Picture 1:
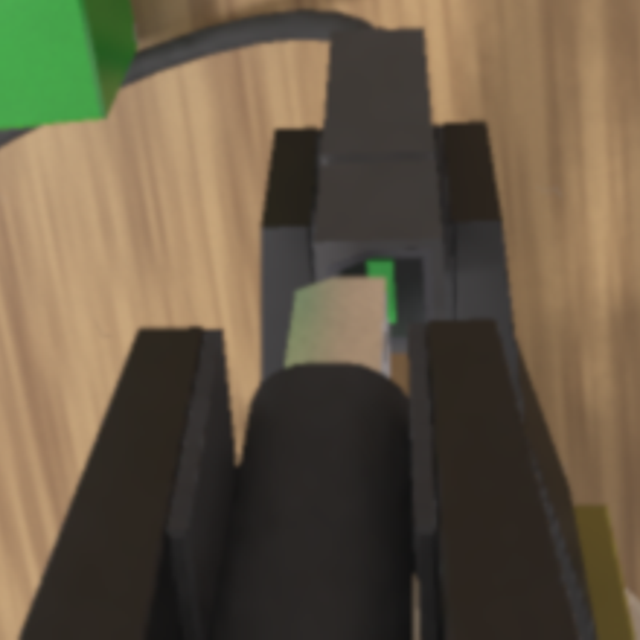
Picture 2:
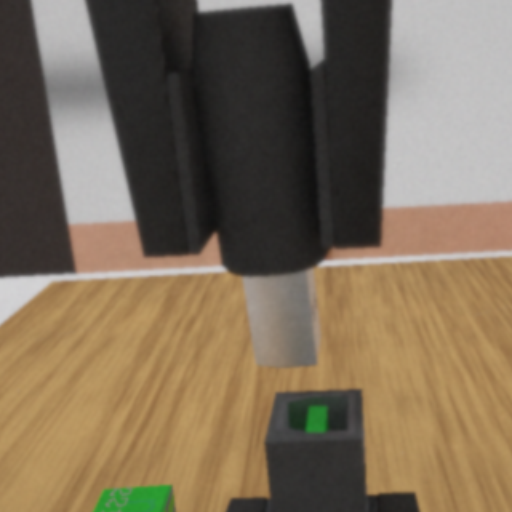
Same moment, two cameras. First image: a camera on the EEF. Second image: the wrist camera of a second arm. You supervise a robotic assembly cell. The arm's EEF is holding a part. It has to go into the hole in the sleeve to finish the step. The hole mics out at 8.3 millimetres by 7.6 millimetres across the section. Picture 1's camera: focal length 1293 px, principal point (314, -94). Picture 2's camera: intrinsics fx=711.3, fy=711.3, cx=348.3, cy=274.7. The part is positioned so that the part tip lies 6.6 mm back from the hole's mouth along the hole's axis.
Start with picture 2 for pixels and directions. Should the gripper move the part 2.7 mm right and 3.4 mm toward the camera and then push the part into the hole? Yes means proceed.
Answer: No. Tilt the part's back end 2° right, pivoting on its tip. Then make that move, and slide it straight in.
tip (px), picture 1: (343, 317)
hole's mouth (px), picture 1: (381, 298)
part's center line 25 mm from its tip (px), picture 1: (318, 572)
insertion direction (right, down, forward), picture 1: [0.04, -0.33, 0.94]
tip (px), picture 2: (289, 353)
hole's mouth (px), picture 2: (316, 413)
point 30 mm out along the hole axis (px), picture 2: (298, 162)
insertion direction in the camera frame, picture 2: [0.05, 0.95, 0.32]
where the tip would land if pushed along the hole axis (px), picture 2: (293, 402)
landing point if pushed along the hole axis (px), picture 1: (344, 269)

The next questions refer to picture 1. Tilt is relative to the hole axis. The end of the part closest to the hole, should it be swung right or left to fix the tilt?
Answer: It should be swung left.

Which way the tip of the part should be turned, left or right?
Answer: It should be turned to the left.
